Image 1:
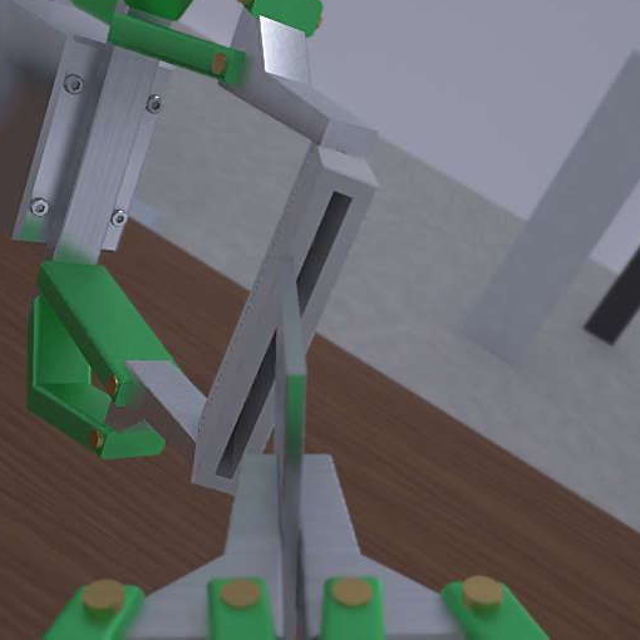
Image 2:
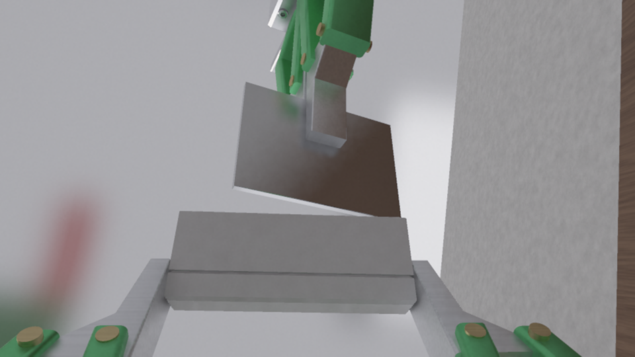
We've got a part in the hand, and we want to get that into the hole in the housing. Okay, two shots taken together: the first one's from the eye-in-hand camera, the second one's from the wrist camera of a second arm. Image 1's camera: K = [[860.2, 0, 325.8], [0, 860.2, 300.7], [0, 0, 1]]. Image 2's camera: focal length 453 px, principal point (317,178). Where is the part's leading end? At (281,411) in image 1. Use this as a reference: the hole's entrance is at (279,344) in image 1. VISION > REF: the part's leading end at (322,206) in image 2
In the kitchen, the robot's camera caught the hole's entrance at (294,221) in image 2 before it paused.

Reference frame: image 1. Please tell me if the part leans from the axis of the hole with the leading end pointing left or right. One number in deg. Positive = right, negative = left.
0
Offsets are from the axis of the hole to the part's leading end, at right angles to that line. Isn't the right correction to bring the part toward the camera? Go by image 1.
Yes
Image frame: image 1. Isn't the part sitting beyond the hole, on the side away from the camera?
Yes
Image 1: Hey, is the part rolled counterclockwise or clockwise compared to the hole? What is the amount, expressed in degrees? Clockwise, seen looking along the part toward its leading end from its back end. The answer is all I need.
Counterclockwise, 20 degrees
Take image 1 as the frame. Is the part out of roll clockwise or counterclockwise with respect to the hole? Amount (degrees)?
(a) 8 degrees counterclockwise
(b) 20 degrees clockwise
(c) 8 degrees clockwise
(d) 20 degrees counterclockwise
d
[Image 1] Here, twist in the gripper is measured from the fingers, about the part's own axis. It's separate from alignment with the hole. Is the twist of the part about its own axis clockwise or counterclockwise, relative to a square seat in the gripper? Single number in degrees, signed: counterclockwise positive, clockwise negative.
0
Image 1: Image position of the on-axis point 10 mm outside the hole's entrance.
(280,368)
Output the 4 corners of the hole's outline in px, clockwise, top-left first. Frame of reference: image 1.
(333,190), (353,197), (231,479), (214,474)
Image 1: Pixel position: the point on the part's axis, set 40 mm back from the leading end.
(288,556)
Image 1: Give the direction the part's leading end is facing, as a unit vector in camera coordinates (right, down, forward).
[-0.07, -0.37, 0.92]
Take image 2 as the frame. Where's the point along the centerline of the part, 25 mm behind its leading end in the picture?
(321,145)
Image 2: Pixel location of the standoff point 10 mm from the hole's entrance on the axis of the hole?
(294,194)
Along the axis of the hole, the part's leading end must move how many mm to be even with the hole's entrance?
8 mm
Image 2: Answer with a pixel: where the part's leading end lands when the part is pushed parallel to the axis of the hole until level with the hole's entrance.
(322,227)
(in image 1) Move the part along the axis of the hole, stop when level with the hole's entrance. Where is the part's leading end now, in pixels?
(280,391)
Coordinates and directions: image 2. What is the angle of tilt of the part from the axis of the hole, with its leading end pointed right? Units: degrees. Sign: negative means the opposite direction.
0
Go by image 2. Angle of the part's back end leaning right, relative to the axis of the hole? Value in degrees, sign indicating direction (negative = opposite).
0
